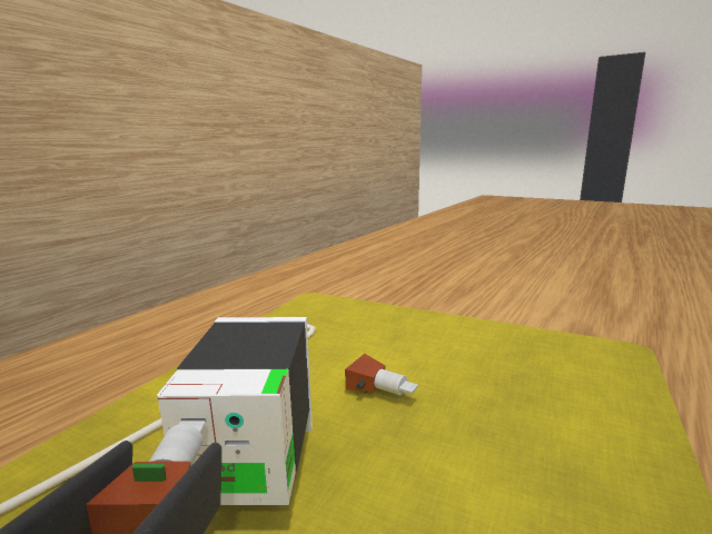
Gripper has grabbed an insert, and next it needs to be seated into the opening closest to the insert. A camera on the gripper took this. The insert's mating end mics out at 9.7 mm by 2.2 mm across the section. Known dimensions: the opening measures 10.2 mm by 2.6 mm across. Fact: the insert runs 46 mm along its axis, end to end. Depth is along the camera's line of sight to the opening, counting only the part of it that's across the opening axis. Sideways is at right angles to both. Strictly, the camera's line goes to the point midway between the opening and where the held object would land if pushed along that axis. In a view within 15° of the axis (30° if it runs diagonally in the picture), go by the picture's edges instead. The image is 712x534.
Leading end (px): (193, 423)
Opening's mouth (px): (193, 420)
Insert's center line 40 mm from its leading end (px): (146, 509)
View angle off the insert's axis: 41°
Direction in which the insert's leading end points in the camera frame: [-0.03, -0.28, 0.96]
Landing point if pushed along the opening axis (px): (198, 414)
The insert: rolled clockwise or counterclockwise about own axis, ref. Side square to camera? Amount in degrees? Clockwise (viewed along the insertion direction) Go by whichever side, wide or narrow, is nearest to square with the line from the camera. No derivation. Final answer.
Counterclockwise, 28°
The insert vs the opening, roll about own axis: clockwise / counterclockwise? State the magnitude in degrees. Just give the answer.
Clockwise, 2°
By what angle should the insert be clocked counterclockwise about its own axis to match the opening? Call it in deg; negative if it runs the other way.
2
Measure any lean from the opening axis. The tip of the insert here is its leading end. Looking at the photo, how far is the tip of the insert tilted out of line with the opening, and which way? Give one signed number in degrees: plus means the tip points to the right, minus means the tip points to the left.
-2°
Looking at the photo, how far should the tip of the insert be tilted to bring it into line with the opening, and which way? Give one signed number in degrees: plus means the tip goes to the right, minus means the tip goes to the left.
2°
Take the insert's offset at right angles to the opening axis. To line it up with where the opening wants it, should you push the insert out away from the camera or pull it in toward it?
Push out
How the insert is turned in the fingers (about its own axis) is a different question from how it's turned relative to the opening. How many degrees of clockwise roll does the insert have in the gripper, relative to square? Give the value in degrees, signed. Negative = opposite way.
0
